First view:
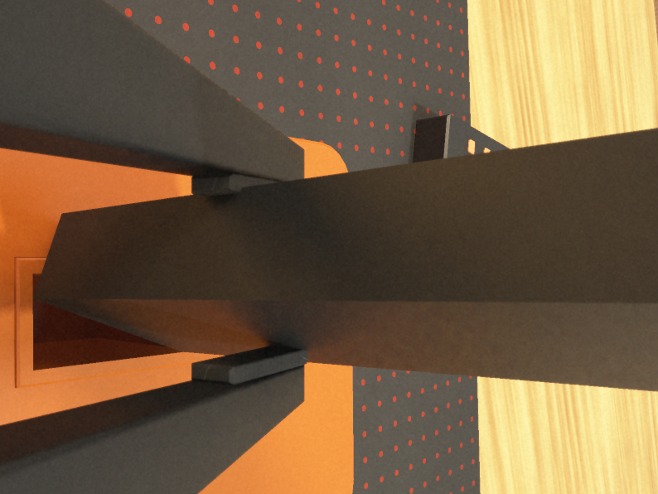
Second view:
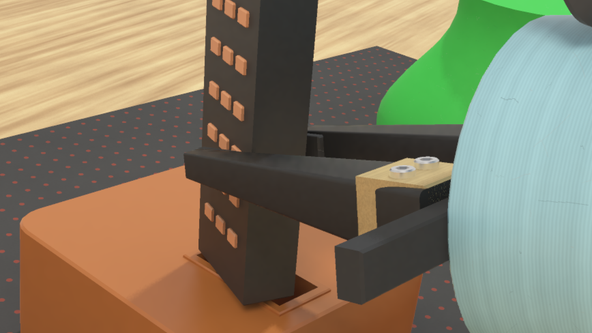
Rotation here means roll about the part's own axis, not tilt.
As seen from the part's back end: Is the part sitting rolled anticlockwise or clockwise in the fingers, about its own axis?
Clockwise
